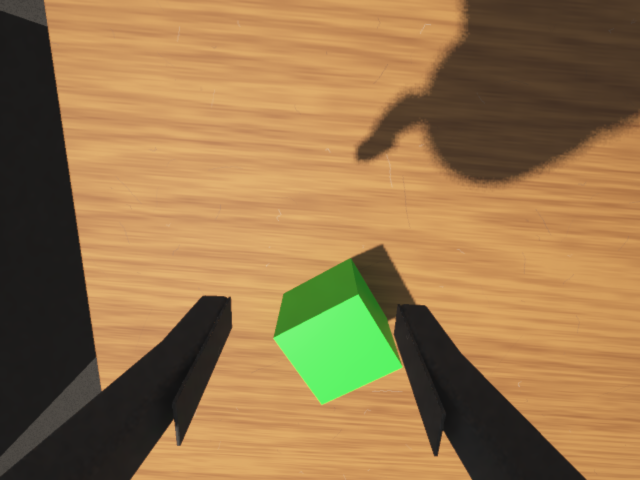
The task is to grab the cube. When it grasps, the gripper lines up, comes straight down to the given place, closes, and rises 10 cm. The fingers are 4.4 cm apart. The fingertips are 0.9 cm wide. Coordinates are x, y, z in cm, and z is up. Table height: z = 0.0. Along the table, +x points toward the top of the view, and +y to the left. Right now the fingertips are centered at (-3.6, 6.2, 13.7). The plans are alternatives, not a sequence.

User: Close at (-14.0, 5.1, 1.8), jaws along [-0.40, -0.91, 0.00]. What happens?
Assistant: A finger hits the cube on the way in.

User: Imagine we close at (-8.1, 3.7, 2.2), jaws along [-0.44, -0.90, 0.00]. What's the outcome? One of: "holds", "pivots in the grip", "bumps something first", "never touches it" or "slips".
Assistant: slips

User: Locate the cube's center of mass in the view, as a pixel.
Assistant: (337, 326)
